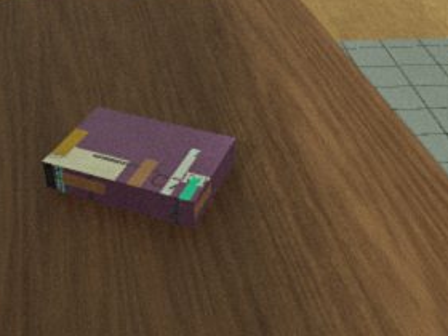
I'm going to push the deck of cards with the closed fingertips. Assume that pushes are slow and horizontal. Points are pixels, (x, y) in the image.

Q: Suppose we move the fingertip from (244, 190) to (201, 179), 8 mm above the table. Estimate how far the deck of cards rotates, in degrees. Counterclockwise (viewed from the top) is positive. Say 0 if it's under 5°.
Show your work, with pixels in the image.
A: In the image, it goes mostly left.
The center of mass is at (141, 162).
The push's line passes through the center of mass.
Pushing left, through the center of mass, slides it with almost no turn.
Answer: 0
